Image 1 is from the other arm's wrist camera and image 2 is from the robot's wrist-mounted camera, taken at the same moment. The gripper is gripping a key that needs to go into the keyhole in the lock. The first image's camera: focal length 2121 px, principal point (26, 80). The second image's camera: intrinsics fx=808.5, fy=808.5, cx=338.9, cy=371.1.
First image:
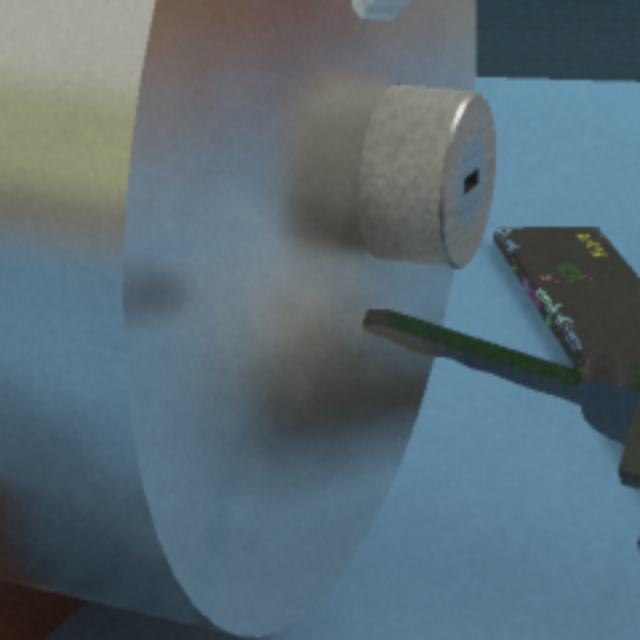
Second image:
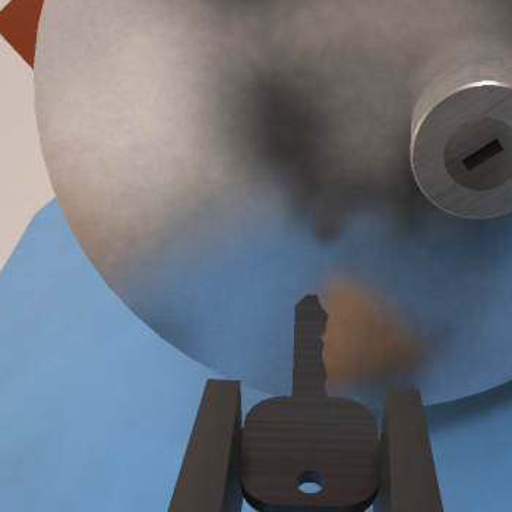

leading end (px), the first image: (366, 319)
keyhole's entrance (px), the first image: (470, 181)
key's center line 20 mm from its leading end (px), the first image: (540, 376)
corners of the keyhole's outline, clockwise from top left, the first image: (463, 178), (478, 166), (478, 183), (462, 196)
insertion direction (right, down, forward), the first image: [-0.87, -0.09, 0.48]
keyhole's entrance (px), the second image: (482, 154)
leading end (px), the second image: (312, 298)
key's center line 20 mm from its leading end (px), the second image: (311, 380)
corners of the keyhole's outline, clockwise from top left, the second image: (461, 160), (496, 138), (504, 149), (468, 171)
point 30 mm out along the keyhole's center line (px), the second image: (495, 252)
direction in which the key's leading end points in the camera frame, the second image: [-0.02, -0.72, 0.69]
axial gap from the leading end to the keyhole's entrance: 0.4 mm
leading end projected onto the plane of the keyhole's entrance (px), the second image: (312, 297)
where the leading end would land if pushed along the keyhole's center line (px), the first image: (362, 319)
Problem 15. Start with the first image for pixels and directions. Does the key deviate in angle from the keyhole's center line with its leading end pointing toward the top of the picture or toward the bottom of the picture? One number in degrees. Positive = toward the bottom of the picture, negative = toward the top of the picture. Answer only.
-9
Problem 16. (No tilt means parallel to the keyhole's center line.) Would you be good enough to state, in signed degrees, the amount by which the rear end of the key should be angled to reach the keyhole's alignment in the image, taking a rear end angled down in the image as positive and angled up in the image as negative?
-9°
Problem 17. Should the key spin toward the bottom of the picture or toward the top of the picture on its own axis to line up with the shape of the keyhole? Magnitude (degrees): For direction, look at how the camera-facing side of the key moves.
40° down
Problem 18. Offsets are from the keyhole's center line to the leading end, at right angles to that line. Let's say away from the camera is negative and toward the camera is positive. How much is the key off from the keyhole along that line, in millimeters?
+34.8 mm
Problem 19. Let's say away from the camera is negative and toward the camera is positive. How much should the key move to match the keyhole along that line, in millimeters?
-34.8 mm
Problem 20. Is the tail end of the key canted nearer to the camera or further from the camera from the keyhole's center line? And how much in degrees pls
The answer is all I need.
3° further
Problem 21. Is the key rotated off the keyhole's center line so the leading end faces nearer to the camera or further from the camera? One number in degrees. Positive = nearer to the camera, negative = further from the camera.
3
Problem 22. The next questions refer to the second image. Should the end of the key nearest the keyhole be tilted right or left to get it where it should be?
right
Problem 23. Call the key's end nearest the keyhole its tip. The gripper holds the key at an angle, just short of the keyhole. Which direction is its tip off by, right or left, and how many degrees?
Left, 6 degrees
